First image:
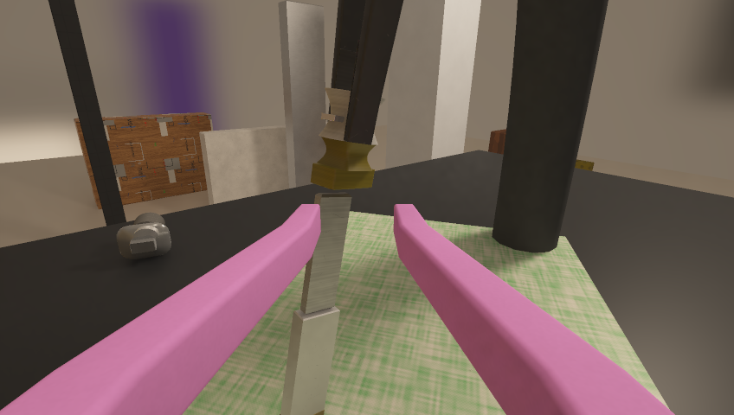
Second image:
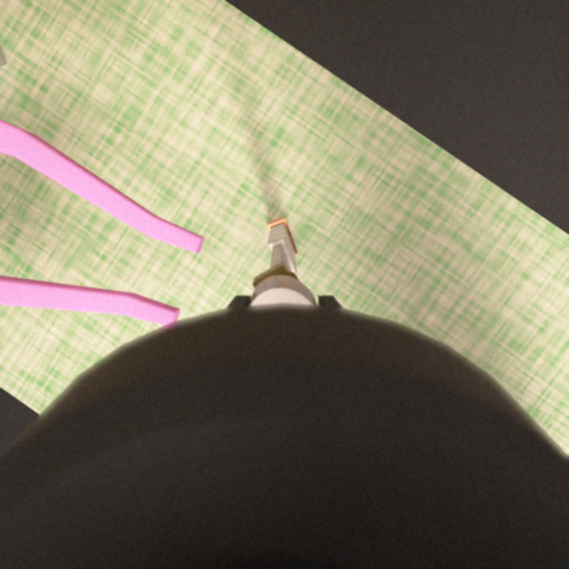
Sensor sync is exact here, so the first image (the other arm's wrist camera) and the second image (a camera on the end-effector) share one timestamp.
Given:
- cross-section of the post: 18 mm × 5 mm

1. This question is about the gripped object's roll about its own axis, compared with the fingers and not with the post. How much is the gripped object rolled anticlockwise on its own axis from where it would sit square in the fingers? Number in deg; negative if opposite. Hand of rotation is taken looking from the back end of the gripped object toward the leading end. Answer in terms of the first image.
31
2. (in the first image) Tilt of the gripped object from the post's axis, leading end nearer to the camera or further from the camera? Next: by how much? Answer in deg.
0°
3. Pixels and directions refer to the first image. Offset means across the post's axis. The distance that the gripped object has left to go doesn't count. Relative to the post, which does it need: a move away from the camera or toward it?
toward
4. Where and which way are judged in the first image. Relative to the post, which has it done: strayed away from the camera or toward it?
away
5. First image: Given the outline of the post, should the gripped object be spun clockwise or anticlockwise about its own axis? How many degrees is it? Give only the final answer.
Clockwise, 10°
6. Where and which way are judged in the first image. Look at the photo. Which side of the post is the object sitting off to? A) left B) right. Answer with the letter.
B
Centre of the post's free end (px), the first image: [334, 193]
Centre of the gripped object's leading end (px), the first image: [342, 185]
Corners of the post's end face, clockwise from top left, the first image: [319, 192], [345, 192], [348, 193], [322, 194]
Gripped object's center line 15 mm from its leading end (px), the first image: [346, 154]
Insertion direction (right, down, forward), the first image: [-0.16, 0.96, 0.23]
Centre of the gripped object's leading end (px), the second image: [284, 296]
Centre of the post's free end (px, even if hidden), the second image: [281, 286]
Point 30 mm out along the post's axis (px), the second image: [281, 304]
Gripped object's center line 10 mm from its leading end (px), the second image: [284, 302]
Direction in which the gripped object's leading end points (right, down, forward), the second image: [0.00, -0.24, 0.97]
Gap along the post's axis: 4.1 mm
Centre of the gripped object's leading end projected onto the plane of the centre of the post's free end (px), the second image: [284, 293]
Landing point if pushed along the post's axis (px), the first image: [340, 193]
